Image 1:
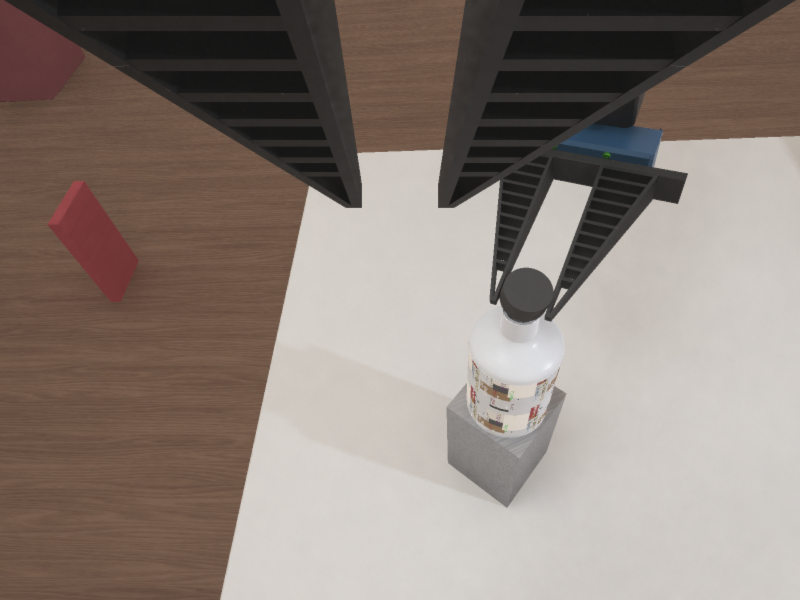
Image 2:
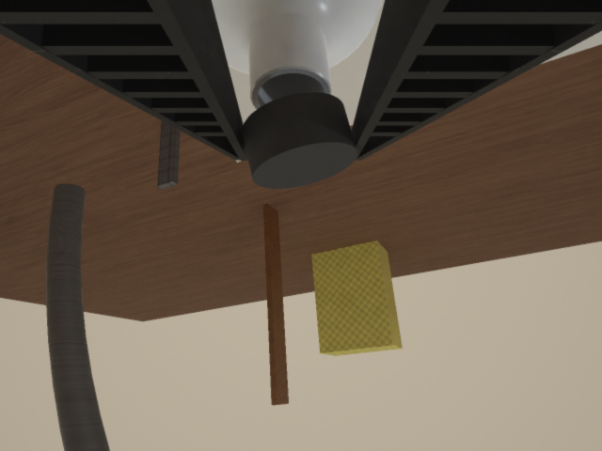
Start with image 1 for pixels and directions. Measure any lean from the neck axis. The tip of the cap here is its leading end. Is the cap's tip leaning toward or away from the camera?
It's leaning away from the camera.
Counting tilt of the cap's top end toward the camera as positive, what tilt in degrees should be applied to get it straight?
-11°
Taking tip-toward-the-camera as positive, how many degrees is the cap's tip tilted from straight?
-11 degrees
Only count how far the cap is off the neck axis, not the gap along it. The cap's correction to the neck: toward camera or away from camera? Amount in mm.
Toward camera, 1.0 mm.
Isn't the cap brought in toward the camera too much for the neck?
No
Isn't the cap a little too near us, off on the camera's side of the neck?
No
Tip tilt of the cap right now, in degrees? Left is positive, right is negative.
+7°
